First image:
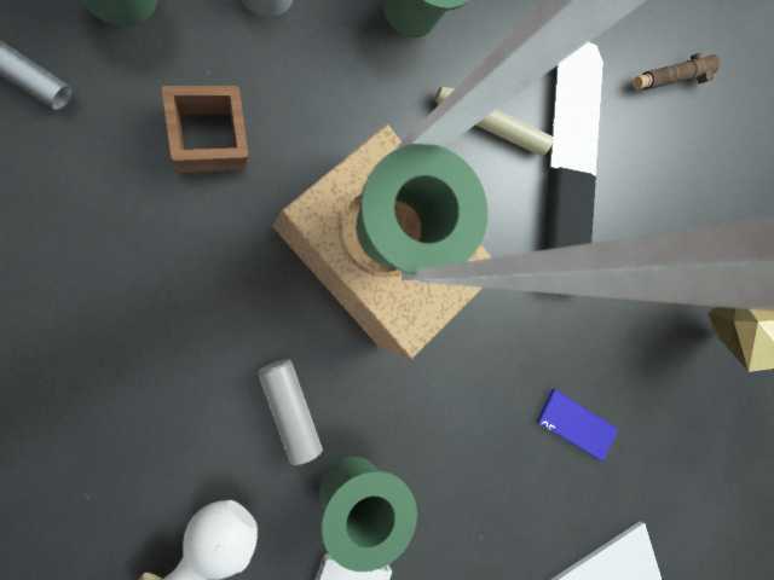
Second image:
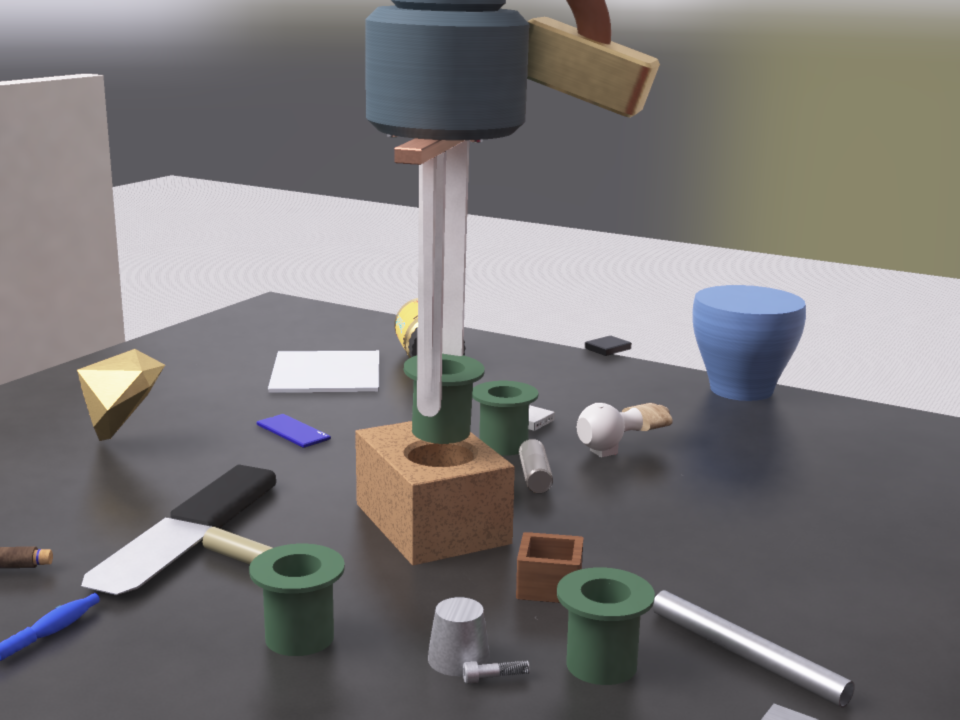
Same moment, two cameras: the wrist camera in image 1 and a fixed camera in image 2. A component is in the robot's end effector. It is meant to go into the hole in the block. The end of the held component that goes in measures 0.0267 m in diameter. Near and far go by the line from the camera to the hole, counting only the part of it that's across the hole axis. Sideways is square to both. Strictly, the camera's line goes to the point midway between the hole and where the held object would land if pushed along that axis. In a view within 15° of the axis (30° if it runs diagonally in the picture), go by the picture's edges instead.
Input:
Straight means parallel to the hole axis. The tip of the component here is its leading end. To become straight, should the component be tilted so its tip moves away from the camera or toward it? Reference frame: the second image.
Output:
It should be tilted so its tip moves toward the camera.
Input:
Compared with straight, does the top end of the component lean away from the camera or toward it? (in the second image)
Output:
toward
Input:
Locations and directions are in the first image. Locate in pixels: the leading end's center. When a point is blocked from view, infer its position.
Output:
(394, 228)
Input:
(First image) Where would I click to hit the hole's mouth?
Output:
(385, 229)
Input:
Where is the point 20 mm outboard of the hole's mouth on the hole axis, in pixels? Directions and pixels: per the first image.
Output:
(404, 220)
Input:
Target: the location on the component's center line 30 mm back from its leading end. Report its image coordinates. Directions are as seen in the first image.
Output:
(425, 210)
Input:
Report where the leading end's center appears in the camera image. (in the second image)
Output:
(441, 431)
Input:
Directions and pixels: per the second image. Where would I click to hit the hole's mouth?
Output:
(440, 452)
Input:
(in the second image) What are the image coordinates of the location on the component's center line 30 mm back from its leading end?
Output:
(444, 370)
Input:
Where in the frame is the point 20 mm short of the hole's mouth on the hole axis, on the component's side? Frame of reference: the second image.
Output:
(441, 411)
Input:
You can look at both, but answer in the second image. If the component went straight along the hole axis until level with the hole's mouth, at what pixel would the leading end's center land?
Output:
(440, 451)
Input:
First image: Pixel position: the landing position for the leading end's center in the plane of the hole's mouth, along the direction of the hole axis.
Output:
(386, 231)
